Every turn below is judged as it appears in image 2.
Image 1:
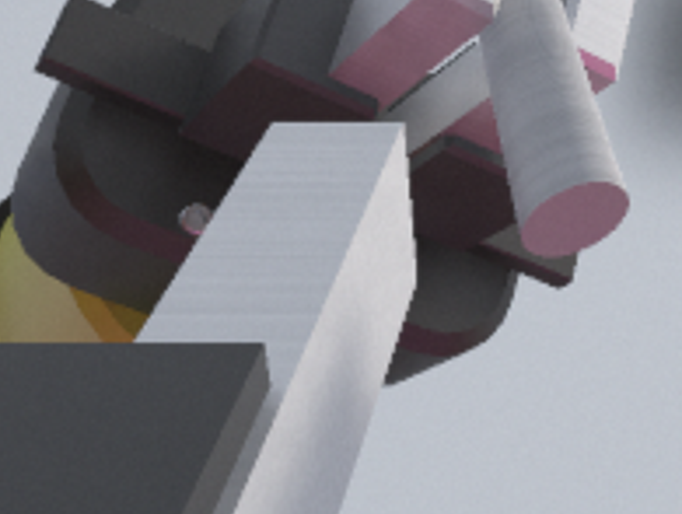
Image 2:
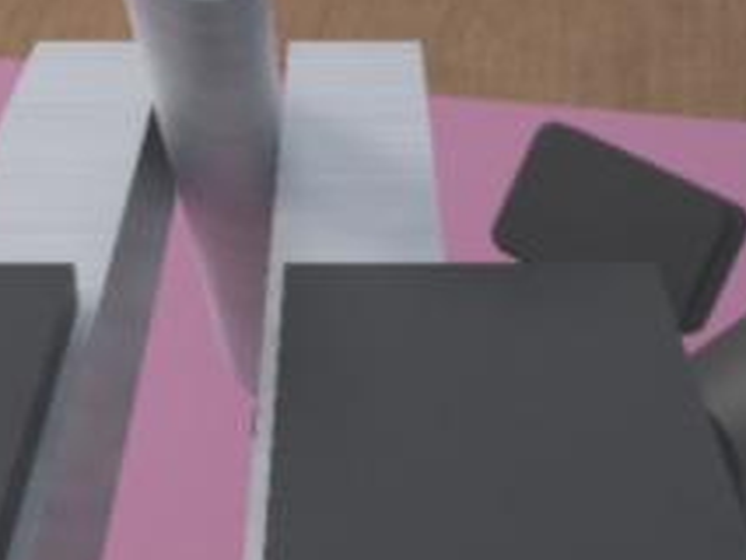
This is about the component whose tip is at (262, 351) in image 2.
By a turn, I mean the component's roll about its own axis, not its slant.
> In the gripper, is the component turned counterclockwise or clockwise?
Counterclockwise
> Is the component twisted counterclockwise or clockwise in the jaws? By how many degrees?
Counterclockwise, 31 degrees
